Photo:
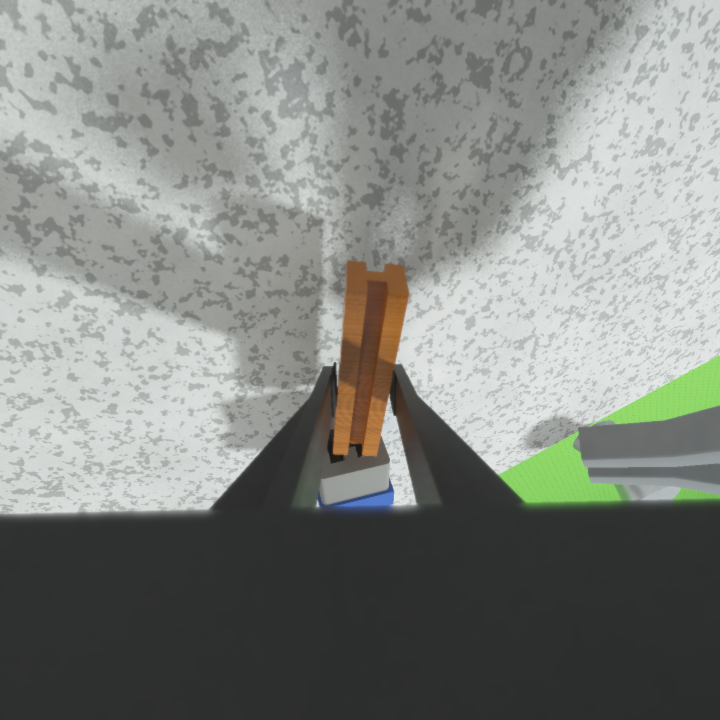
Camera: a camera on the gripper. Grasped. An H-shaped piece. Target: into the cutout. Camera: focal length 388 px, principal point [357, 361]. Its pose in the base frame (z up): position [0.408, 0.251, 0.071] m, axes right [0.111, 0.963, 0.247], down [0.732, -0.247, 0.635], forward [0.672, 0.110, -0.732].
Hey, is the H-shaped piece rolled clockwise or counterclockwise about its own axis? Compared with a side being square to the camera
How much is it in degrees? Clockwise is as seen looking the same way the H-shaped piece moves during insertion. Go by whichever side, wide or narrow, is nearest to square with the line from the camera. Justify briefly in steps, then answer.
Across its tip, its midline runs from [333, 436] to [375, 438]
Square to the camera, that would run from [334, 434] to [375, 440]
So it's rolled about 6° counterclockwise
Answer: counterclockwise, 6°

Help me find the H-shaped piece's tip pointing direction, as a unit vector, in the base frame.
[0.98, -0.21, -0.01]

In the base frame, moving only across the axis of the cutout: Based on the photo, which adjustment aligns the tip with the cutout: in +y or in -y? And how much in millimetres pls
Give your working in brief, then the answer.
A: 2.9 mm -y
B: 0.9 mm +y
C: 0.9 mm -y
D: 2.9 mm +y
Move right ≈ -3.7 mm, along [0.09, 0.98, 0.19]
Move away from the camera ≈ 3.8 mm, along [0.02, 0.18, -0.98]
y: -3.7 × 0.98 + 3.8 × 0.18 = -2.9 mm
Answer: A

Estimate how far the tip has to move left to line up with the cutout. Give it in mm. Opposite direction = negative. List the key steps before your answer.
Tip at [354, 437], cutout at [346, 441]
Gap along the axis ≈ 7.5 mm
Pushed straight in, it lands at [355, 448]
Its miss has a component of 8.0 px right
Scale that way ≈ 2.17 px/mm
Offset = 8.0 / 2.17 = 3.7 mm
Answer: 3.7

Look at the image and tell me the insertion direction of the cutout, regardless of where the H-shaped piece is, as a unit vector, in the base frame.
[1.00, -0.09, 0.00]

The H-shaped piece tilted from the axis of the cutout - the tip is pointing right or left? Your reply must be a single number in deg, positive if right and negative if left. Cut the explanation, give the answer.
-7

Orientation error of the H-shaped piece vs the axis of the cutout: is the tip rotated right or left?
left

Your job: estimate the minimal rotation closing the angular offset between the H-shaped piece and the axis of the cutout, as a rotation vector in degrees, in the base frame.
[0, 0, 7]

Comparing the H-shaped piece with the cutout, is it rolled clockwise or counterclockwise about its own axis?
clockwise

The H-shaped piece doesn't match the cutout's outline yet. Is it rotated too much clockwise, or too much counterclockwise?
It's rotated too much clockwise.

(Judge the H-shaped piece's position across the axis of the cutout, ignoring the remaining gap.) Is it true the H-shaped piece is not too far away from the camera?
Yes

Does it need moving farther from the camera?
Yes.

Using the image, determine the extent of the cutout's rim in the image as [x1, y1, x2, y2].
[324, 422, 370, 463]

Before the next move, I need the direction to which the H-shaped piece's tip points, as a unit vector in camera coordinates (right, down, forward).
[-0.09, 0.76, 0.64]

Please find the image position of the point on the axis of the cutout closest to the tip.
[346, 431]

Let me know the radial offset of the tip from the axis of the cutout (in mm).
5.3 mm
